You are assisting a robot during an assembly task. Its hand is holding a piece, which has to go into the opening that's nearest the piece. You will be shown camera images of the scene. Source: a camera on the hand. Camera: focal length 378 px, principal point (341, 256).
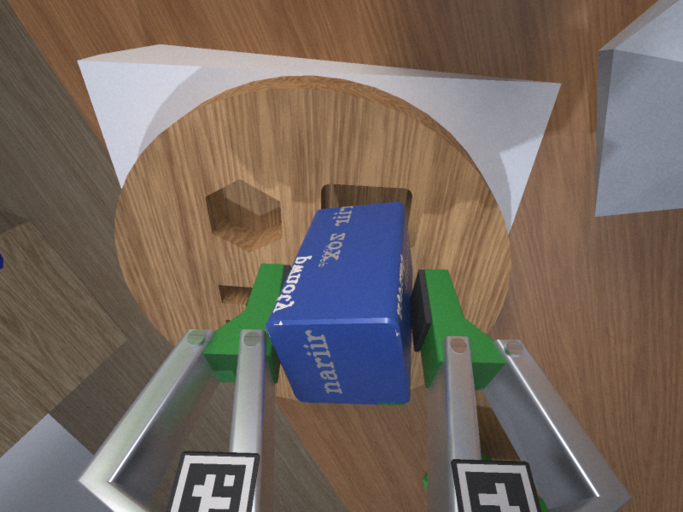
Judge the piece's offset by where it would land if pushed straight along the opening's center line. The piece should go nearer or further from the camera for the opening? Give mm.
Nearer, 2.7 mm.

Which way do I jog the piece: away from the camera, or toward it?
toward

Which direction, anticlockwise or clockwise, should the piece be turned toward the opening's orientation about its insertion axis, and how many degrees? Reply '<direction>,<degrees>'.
clockwise,13

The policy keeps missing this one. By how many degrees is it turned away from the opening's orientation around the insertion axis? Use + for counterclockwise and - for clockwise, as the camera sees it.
13°

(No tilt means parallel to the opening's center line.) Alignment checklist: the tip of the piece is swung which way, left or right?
right

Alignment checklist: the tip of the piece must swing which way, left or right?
left

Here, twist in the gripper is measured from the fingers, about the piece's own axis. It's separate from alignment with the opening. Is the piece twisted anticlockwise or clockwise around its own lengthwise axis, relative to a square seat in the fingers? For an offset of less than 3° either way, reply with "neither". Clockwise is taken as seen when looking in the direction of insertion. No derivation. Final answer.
anticlockwise
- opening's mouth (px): (364, 225)
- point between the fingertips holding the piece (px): (353, 284)
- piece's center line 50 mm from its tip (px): (346, 337)
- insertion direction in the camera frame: [0.07, -0.59, 0.81]
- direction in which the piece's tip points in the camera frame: [0.16, -0.58, 0.80]
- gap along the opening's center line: 8.8 mm
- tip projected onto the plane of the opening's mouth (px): (365, 231)
